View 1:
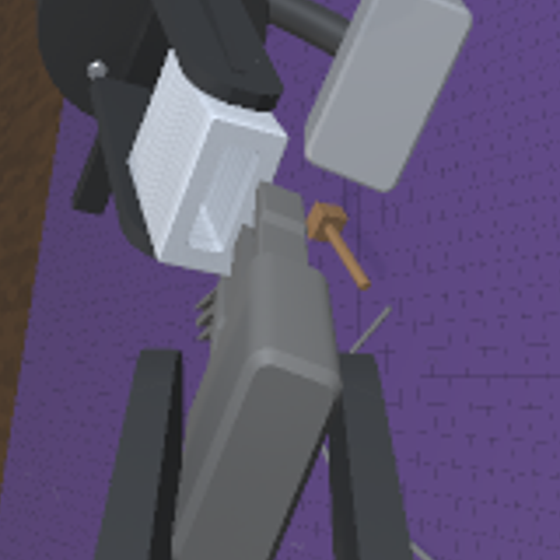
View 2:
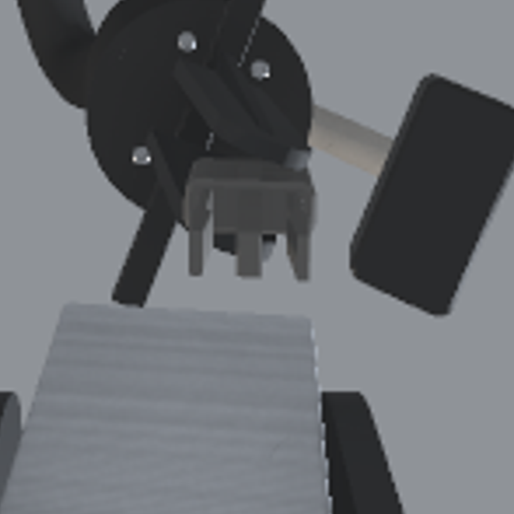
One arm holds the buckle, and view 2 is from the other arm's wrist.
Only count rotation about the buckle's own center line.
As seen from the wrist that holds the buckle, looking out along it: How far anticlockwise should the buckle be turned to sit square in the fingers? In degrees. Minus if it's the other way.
+20
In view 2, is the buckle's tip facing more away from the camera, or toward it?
toward
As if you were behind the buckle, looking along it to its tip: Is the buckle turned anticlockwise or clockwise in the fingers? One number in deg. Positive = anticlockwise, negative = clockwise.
-20
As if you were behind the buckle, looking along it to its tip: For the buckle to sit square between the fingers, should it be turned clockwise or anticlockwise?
anticlockwise
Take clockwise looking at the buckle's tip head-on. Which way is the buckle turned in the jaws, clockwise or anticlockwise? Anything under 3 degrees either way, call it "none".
anticlockwise
